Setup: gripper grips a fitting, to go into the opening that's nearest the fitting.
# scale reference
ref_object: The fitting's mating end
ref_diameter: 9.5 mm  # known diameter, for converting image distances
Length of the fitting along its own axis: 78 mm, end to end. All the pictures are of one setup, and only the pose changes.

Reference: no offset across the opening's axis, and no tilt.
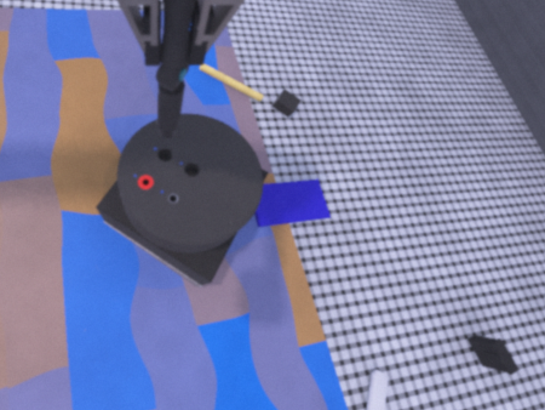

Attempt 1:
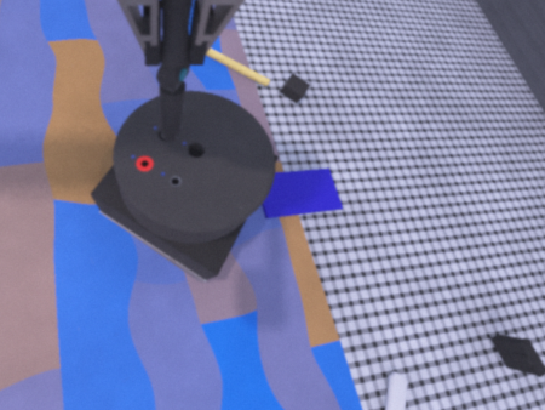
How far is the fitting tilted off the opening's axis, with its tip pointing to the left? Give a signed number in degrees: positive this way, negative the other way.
-2

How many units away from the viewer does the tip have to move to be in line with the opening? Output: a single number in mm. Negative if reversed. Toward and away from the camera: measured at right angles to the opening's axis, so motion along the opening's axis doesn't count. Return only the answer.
5

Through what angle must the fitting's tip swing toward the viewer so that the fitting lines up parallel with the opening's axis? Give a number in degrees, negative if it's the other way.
-3
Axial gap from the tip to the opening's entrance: 6 mm

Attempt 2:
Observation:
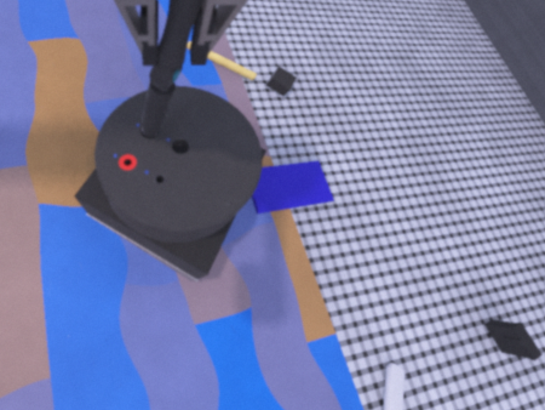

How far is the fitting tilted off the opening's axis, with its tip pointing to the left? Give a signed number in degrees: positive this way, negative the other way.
10

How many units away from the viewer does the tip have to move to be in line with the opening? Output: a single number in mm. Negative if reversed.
1
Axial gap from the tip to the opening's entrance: 2 mm

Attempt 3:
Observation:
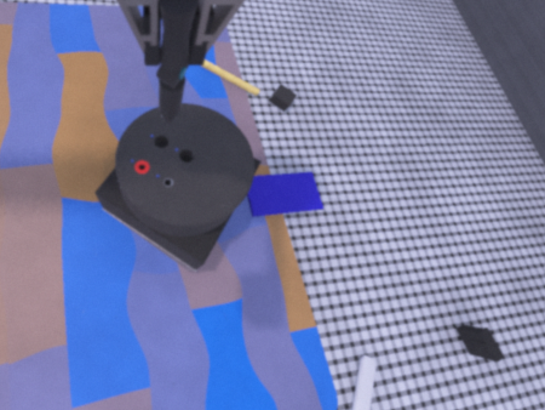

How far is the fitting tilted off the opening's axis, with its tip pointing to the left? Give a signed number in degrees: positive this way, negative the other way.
0

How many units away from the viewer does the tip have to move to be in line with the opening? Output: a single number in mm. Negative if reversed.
1

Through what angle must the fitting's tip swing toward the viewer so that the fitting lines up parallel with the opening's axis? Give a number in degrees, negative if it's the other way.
12
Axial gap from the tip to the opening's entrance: 30 mm

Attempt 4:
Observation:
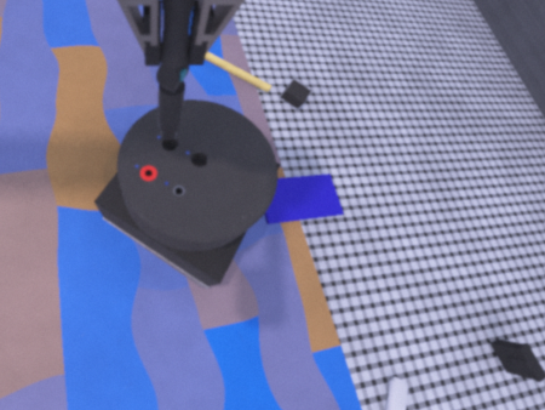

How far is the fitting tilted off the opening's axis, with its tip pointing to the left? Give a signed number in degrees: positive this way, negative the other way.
-1

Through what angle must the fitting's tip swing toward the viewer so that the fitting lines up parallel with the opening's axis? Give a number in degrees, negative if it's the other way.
-2
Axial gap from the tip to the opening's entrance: 10 mm
